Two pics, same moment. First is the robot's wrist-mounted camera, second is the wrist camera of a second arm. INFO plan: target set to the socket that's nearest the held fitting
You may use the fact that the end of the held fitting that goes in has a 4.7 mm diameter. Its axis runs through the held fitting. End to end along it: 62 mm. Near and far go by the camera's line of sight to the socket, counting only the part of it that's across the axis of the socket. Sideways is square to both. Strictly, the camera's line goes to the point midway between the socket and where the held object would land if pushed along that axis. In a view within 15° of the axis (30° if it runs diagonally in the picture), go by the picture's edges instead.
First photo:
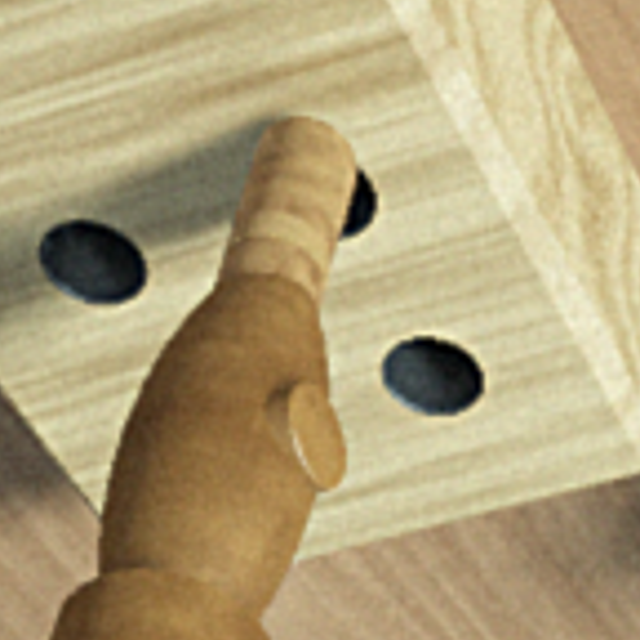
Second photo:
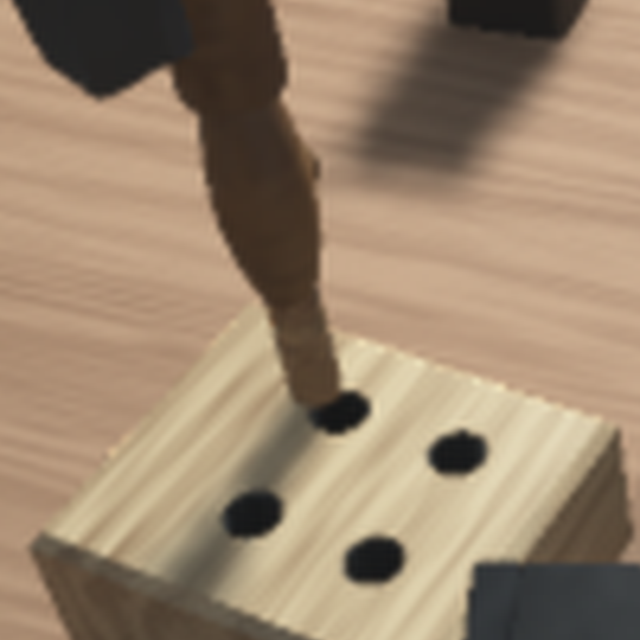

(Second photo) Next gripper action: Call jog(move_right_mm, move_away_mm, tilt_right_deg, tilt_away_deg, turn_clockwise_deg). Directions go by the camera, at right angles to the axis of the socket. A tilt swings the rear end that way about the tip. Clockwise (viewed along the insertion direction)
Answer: jog(1.4, -2.6, 0, 0, 0)

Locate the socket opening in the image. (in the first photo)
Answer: (322, 196)

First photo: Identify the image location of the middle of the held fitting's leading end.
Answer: (307, 156)

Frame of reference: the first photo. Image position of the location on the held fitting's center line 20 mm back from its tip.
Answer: (226, 438)

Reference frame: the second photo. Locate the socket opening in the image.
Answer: (339, 411)

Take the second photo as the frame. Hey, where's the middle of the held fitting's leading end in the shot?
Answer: (316, 388)

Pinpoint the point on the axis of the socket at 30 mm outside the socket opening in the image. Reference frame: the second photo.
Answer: (265, 132)

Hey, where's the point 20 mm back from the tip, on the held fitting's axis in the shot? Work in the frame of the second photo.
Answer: (267, 208)

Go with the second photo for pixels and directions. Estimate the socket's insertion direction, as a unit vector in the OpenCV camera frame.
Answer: [0.06, 0.65, 0.76]

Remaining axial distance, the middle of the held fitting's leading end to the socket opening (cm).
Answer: 0.09 cm

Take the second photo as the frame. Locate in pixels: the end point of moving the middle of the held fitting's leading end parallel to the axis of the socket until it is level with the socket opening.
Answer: (318, 395)

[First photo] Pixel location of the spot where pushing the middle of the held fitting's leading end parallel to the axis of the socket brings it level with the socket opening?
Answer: (311, 145)

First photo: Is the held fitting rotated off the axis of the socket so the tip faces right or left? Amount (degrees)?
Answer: 0°
